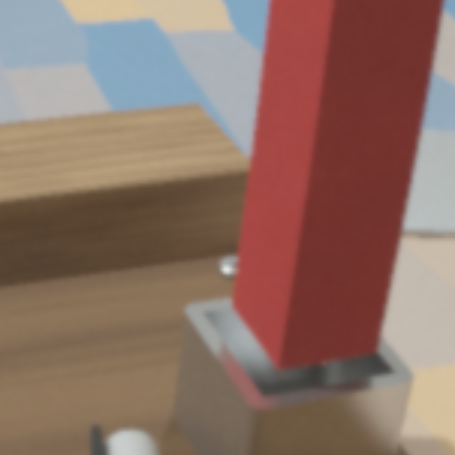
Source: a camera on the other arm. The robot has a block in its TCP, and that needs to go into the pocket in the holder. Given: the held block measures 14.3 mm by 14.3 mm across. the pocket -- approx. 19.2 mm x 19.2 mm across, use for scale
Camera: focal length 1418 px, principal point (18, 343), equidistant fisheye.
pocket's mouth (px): (298, 342)
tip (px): (303, 333)
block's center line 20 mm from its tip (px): (325, 199)
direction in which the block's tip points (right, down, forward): [-0.03, 0.81, 0.59]
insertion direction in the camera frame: [-0.03, 0.81, 0.58]
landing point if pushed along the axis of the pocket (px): (300, 346)
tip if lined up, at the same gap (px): (300, 328)

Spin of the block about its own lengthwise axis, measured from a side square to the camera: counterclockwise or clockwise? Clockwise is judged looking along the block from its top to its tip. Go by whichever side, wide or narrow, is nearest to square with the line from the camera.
counterclockwise

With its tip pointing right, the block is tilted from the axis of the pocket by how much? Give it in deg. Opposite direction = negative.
0

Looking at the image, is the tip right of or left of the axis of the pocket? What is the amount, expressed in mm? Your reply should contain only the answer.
0.5 mm right

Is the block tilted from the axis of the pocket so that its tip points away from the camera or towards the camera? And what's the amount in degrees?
0°
